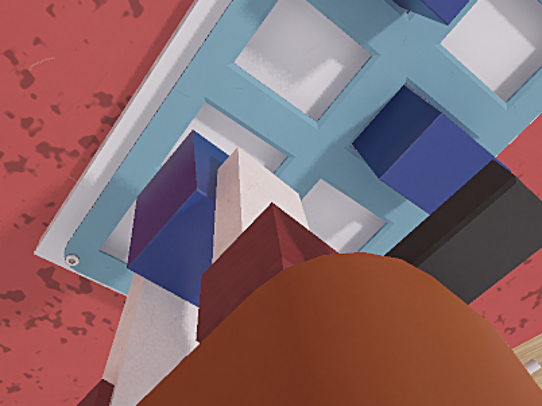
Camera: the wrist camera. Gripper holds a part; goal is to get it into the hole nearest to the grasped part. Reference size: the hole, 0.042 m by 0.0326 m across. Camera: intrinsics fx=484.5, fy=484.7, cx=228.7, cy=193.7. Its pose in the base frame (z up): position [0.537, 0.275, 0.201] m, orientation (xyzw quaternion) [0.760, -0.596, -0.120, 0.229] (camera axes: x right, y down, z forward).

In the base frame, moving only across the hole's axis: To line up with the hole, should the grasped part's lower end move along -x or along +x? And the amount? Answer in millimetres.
2.8 mm -x

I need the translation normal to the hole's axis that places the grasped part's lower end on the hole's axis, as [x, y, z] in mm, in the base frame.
[-2.8, -8.4, 0.0]

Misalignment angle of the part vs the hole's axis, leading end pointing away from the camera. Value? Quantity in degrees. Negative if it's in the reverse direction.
-0.1

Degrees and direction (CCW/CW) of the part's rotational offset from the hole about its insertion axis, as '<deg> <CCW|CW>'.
3.6 CW

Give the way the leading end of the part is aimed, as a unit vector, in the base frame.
[0.00, 0.00, -1.00]

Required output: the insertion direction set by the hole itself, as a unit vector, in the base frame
[0.00, 0.00, -1.00]

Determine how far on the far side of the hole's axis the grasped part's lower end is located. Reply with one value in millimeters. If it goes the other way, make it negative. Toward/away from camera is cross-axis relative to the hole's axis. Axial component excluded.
-5.8

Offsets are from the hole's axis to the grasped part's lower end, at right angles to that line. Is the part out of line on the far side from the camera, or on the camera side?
On the camera side, 5.8 mm.

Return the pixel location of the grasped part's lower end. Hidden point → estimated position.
(211, 195)

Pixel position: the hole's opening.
(224, 162)

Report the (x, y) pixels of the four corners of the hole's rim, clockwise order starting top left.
(205, 103), (288, 158), (241, 214), (159, 166)

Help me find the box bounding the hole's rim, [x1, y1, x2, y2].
[159, 103, 288, 214]

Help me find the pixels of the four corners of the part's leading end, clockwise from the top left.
(193, 130), (282, 194), (228, 251), (138, 196)

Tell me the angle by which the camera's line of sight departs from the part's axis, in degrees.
29.9

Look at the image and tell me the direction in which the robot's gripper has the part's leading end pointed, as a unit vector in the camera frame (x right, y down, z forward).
[-0.09, -0.49, 0.87]

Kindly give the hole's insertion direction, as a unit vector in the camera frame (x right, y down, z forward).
[-0.09, -0.49, 0.87]

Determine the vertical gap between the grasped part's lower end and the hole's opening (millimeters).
35.4

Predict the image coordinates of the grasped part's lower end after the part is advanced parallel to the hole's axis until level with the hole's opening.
(206, 152)
